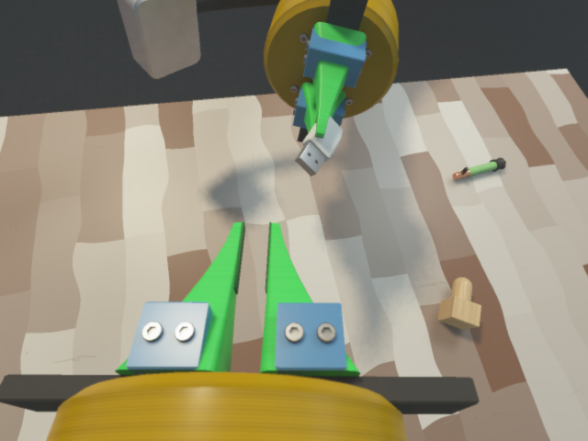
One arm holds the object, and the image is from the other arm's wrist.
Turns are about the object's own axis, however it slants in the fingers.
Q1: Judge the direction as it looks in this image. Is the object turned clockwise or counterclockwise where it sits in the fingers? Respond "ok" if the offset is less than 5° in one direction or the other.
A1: clockwise
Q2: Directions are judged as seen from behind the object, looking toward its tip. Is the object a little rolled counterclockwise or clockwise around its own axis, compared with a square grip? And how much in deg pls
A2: counterclockwise, 29°
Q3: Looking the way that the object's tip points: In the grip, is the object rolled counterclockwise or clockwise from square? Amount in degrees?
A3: counterclockwise, 29°
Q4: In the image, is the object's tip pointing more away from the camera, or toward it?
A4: toward
